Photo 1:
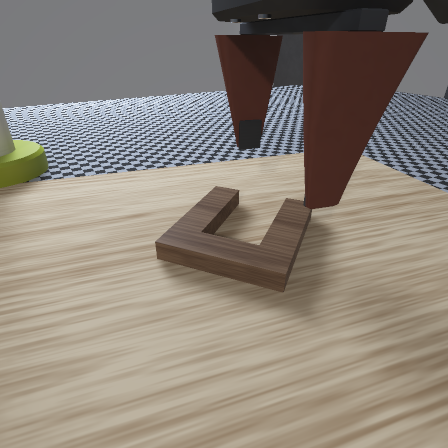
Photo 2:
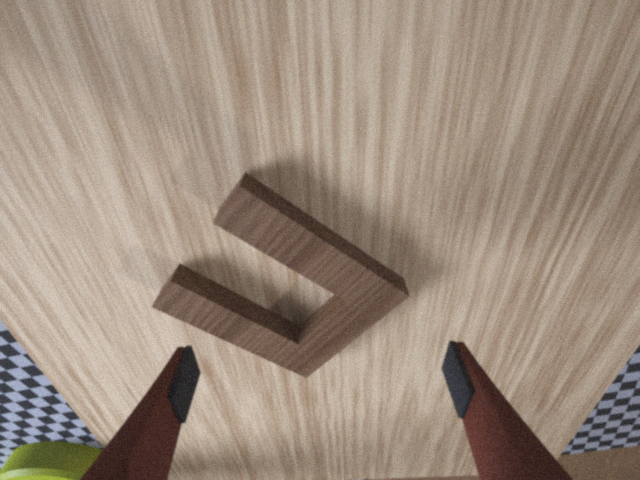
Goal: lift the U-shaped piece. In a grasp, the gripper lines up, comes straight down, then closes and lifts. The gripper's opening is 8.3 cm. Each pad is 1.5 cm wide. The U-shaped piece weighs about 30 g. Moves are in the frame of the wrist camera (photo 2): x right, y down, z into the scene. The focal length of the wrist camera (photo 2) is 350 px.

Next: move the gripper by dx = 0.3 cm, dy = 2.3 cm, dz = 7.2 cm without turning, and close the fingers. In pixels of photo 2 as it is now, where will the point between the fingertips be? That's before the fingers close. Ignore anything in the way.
(325, 354)

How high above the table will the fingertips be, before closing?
0.4 cm

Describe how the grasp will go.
It slips out as the fingers close.
